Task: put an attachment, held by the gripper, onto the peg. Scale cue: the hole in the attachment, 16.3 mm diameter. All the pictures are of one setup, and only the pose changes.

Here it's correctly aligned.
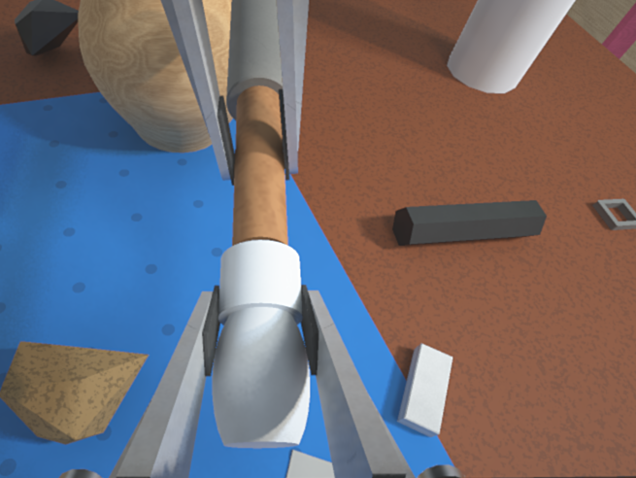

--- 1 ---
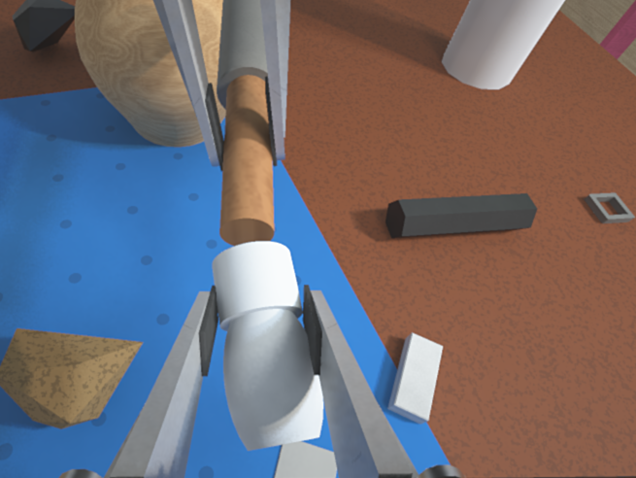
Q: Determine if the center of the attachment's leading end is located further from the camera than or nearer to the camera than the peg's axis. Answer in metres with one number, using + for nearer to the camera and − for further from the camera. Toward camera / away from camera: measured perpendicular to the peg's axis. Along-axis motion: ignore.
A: 0.0016
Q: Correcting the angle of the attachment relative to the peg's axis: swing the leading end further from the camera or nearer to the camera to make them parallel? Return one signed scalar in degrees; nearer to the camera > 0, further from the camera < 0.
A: -4.2
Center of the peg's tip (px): (246, 233)
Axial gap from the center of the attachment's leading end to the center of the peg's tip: 0.0095 m

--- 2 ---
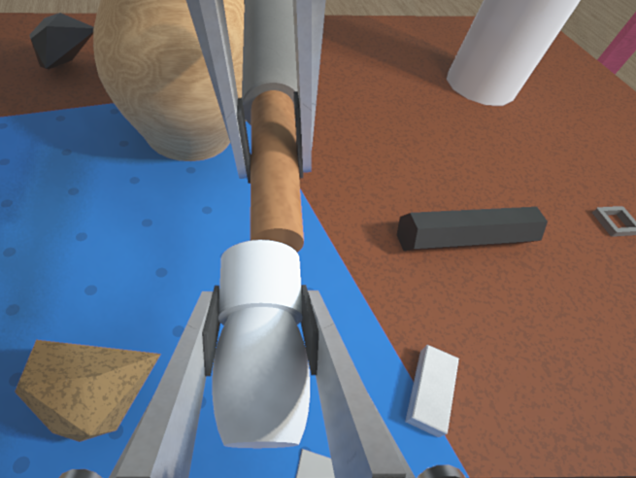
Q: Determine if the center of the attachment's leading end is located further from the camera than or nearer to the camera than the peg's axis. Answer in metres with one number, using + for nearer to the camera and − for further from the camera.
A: 0.0034
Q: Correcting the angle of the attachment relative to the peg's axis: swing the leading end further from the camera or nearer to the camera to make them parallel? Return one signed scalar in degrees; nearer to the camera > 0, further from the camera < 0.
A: -2.1
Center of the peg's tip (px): (276, 244)
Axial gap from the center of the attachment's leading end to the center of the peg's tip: 0.0075 m

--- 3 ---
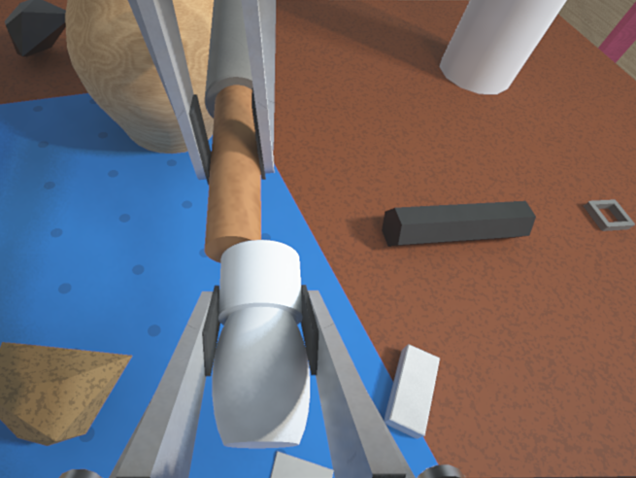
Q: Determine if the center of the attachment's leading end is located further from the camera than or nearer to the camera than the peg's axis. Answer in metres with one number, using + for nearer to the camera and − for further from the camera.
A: -0.0004
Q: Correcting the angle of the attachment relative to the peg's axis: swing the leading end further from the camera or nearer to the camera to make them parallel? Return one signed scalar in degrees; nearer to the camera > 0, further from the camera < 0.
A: 0.0
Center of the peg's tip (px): (232, 251)
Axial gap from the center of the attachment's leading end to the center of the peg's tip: 0.0025 m

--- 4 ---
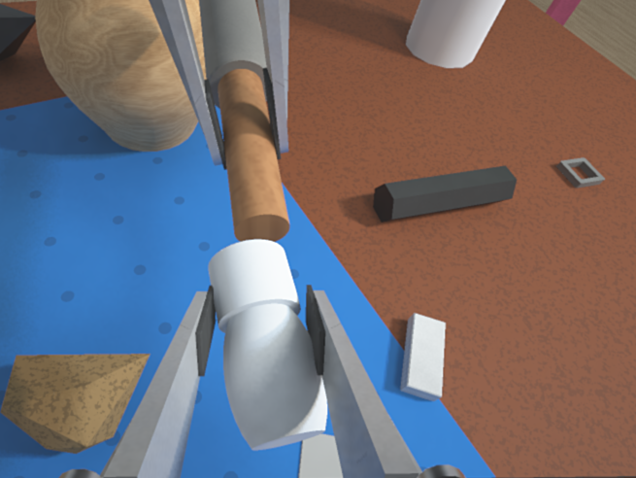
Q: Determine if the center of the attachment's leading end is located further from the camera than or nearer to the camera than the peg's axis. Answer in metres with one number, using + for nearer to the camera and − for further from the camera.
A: -0.0023
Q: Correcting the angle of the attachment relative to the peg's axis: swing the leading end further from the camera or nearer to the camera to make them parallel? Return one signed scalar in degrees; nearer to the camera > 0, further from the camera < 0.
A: 1.5
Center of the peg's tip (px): (262, 230)
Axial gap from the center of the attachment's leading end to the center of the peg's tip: 0.0080 m

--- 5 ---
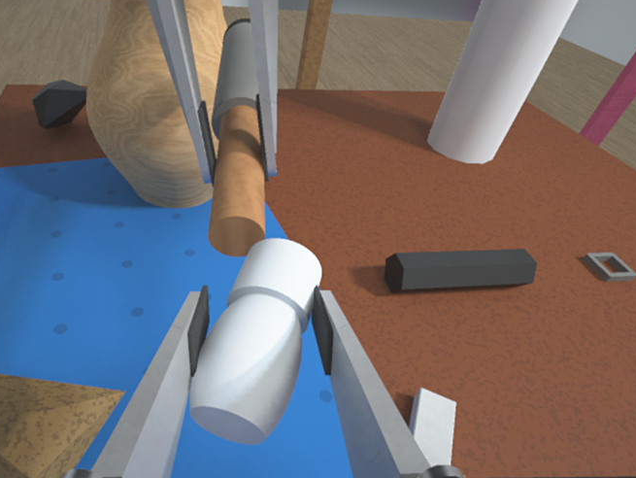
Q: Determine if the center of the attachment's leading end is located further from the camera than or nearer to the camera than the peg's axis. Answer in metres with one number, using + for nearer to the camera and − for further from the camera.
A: -0.0072
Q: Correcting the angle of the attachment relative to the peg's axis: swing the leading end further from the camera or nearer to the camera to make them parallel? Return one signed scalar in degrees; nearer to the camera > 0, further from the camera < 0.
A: 1.1
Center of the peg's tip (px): (236, 237)
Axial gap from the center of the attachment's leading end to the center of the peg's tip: 0.0045 m

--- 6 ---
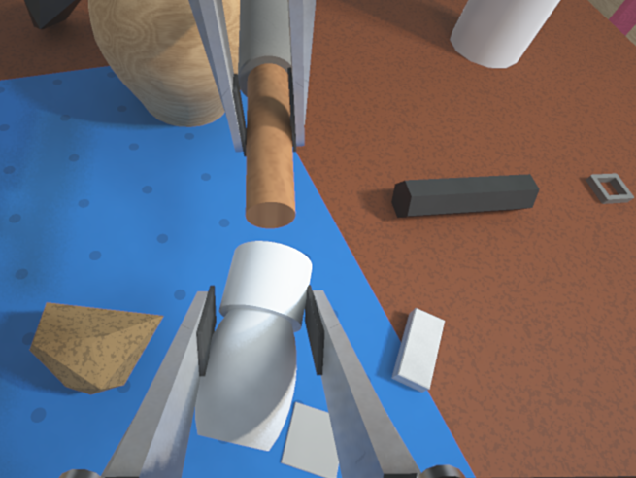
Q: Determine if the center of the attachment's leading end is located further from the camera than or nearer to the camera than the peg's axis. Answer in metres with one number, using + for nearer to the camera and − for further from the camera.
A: 0.0087
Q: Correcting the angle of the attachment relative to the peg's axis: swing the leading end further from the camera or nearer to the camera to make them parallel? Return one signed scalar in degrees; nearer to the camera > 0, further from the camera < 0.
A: -0.8
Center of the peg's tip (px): (270, 216)
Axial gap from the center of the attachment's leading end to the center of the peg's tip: 0.0197 m

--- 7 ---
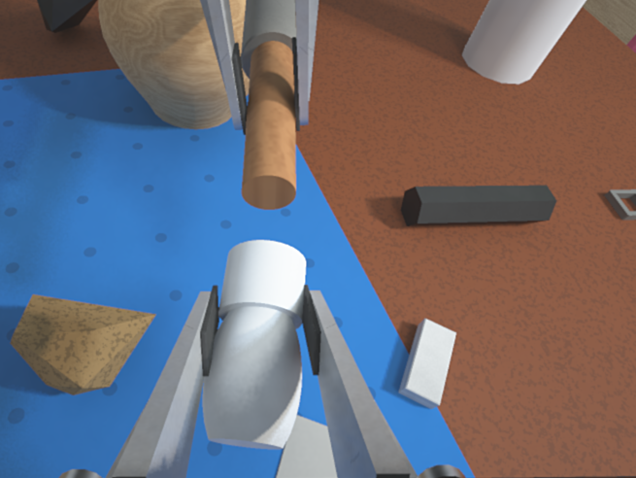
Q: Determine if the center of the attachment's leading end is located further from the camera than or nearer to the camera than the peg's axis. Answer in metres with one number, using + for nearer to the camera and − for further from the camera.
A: -0.0054
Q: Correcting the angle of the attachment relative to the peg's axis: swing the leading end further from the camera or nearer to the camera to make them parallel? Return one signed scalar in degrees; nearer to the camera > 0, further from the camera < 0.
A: 0.0
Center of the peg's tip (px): (268, 193)
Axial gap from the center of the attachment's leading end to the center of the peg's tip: 0.0193 m
